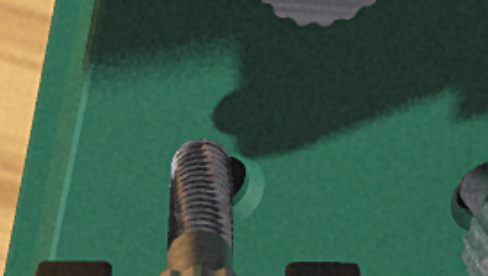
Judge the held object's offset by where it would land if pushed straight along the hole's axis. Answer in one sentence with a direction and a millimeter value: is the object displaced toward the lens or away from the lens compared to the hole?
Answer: It is displaced 7.5 mm toward the lens.

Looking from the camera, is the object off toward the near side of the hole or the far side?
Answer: Near side

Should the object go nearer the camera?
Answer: No

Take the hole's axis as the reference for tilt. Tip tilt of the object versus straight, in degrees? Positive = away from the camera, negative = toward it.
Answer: +6°

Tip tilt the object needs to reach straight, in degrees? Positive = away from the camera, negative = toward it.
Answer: -6°

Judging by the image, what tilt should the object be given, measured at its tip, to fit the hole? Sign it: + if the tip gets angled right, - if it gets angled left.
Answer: -14°

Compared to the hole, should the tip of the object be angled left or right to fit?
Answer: Left.
